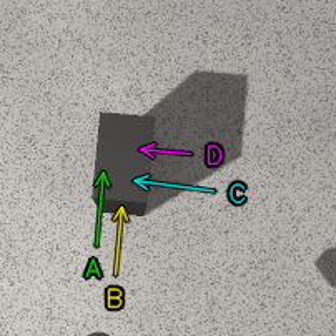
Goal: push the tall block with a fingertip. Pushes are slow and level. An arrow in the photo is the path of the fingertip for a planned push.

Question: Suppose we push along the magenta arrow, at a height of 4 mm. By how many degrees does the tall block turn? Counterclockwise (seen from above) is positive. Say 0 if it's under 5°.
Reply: 18
